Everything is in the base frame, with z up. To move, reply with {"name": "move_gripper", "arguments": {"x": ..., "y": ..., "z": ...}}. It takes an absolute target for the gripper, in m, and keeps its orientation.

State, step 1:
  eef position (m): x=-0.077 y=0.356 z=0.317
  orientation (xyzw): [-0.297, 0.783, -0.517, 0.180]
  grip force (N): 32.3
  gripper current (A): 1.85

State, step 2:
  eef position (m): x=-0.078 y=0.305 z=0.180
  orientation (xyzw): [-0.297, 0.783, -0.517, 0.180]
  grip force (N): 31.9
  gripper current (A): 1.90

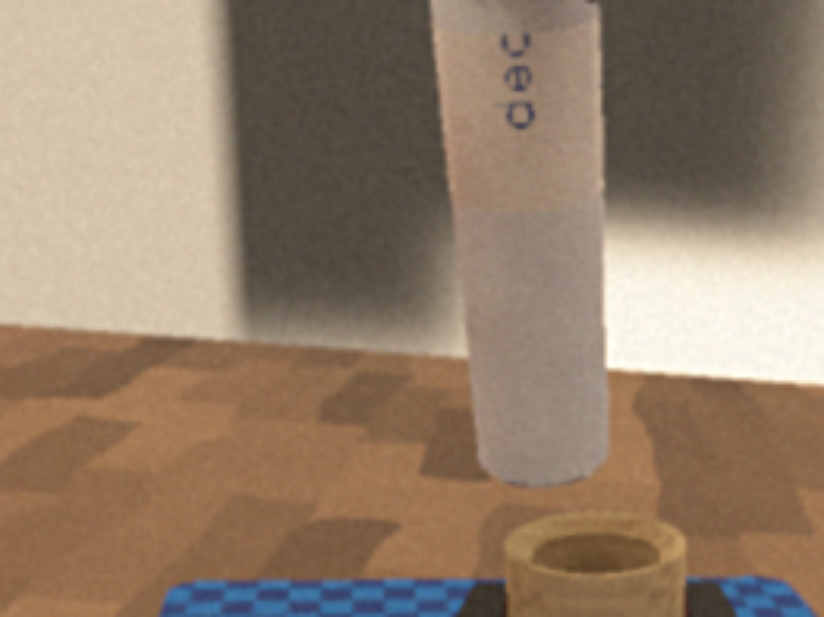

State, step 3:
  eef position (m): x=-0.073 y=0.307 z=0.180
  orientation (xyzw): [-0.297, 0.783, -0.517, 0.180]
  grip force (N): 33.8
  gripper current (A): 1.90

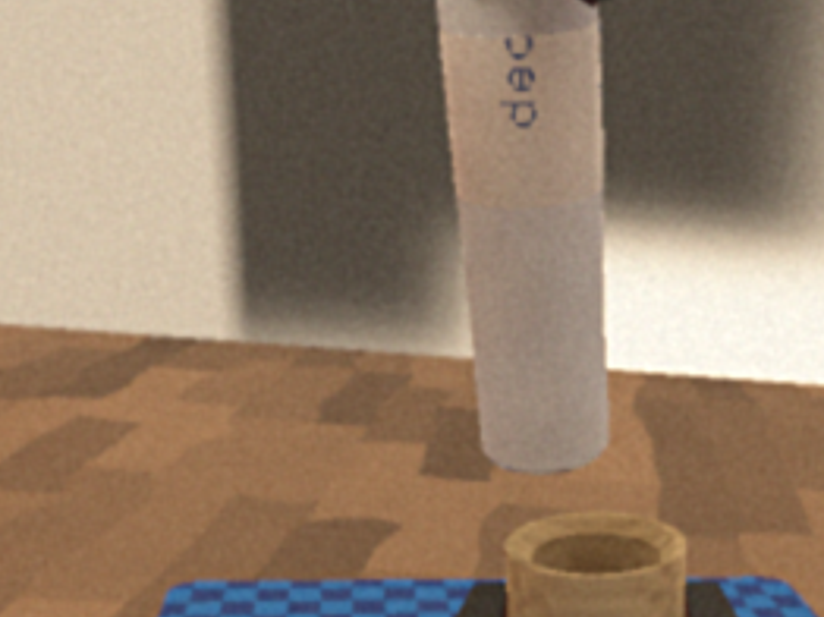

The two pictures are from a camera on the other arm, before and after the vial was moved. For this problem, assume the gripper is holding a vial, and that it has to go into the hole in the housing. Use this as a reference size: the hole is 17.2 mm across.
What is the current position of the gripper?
x=-0.073 y=0.307 z=0.180
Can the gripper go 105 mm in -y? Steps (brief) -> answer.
Now at x=-0.073 y=0.307 z=0.180
Move by x=0.000 y=-0.105 z=0.000
x: -0.073 + 0.000 = -0.073
y: 0.307 - 0.105 = 0.202
z: 0.180 + 0.000 = 0.180
Answer: {"name": "move_gripper", "arguments": {"x": -0.073, "y": 0.202, "z": 0.180}}
